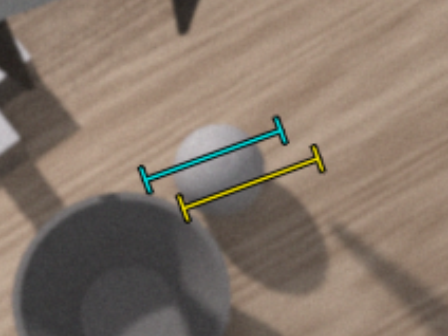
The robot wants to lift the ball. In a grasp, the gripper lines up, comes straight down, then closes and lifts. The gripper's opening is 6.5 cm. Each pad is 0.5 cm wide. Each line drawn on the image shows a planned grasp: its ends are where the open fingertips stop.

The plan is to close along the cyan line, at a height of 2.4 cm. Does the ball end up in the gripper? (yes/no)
yes
